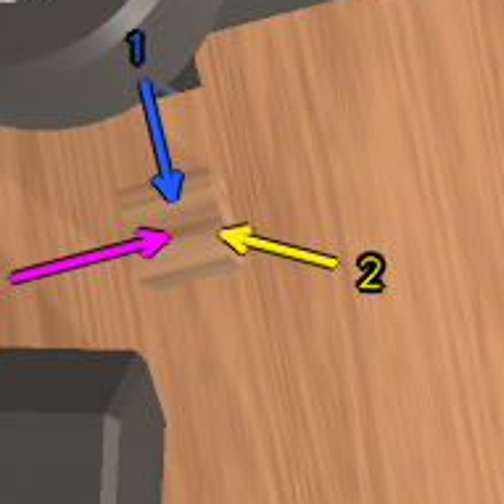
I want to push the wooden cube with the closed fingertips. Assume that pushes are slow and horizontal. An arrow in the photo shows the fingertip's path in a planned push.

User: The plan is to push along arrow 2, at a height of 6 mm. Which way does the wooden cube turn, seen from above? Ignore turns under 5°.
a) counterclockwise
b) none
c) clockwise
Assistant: b
